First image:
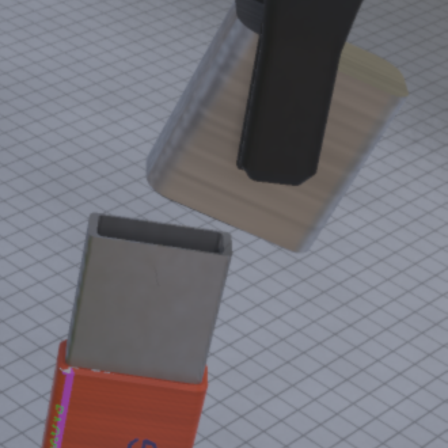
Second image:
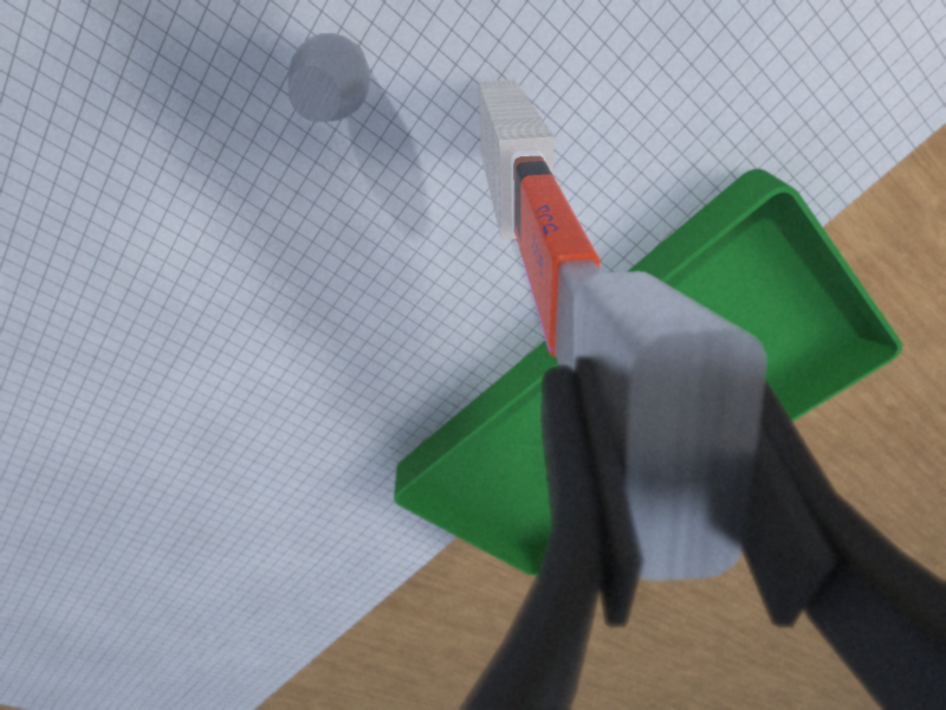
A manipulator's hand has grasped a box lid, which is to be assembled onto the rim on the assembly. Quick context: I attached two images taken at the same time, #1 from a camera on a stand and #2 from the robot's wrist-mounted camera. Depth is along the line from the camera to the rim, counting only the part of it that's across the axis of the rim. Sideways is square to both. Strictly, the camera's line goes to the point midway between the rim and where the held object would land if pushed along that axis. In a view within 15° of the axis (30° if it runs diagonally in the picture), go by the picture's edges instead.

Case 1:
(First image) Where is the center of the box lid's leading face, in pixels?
(226,205)

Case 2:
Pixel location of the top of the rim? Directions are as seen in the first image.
(160,234)

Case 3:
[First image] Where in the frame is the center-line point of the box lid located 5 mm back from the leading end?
(244,175)

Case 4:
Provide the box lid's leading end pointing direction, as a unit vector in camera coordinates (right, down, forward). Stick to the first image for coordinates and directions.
[-0.41, 0.76, 0.51]

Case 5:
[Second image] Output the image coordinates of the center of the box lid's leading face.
(614,364)

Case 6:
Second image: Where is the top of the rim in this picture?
(603,385)

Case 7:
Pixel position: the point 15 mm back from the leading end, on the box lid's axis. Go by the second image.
(651,413)

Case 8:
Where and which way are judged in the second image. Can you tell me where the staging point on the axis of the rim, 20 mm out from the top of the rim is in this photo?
(646,491)

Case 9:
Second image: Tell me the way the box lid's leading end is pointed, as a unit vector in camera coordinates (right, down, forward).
[-0.01, -0.33, 0.94]

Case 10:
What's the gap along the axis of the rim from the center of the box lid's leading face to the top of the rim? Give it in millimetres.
6 mm

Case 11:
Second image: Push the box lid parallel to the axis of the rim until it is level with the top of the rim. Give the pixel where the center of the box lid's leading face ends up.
(604,340)

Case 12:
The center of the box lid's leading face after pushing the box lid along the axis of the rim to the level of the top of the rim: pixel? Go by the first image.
(218,239)

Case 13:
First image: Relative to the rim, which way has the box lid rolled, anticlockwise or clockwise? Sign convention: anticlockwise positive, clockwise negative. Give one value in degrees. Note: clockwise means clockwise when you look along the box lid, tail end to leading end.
0

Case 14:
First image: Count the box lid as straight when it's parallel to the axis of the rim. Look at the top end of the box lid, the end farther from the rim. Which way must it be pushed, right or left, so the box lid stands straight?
Left

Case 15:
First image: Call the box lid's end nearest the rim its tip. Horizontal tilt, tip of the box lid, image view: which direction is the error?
Left

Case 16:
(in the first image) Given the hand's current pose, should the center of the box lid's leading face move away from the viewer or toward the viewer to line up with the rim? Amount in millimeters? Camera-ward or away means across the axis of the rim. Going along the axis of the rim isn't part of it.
2 mm toward

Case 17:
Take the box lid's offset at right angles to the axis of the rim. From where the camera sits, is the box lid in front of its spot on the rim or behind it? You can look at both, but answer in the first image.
behind

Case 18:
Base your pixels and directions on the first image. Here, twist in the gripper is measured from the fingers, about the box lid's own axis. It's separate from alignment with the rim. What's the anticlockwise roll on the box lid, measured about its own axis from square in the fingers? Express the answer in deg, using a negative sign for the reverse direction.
1

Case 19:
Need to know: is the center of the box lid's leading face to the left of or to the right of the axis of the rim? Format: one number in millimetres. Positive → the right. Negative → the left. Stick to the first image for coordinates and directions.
8

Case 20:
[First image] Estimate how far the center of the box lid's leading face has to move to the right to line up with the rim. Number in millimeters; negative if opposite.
-8

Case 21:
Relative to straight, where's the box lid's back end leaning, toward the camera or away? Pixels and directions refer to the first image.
It's leaning away from the camera.

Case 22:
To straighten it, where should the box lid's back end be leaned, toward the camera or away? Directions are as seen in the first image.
It should be leaned toward the camera.

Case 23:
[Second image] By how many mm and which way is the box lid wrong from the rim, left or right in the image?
2 mm right
